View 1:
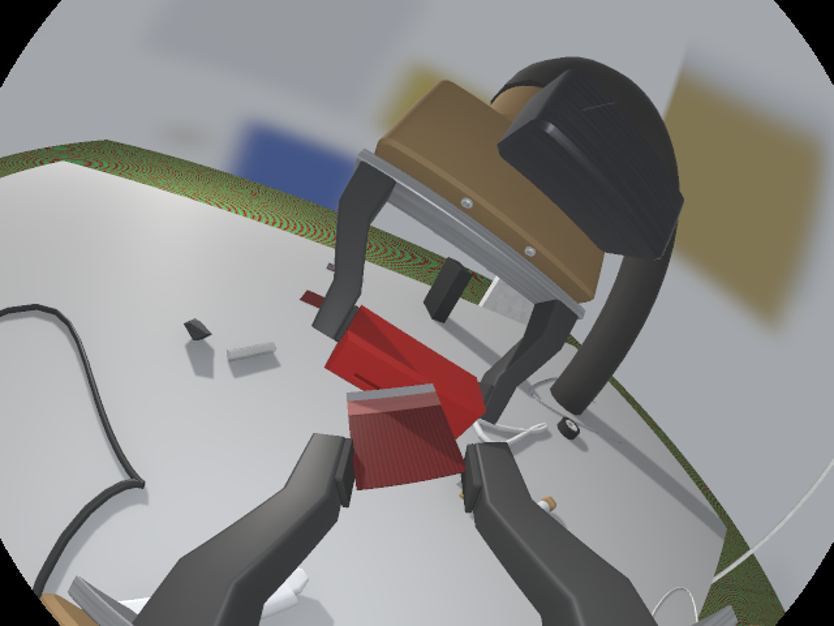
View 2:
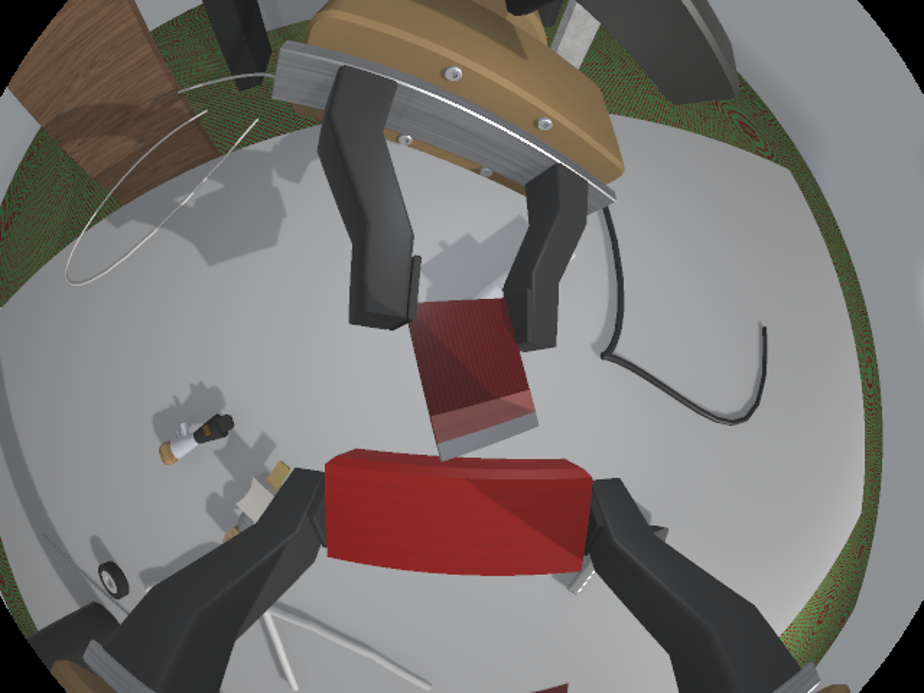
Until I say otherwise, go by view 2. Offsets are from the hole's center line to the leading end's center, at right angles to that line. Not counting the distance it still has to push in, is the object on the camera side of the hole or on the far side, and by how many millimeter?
On the camera side, 5.9 mm.
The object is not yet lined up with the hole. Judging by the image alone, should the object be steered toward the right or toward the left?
Toward the left
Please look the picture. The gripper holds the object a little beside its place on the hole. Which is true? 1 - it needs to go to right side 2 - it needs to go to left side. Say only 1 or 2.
2
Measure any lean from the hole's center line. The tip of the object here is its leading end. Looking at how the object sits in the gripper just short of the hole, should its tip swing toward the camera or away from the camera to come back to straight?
Its tip should swing 2.4° toward the camera.
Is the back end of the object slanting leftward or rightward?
It slants leftward.
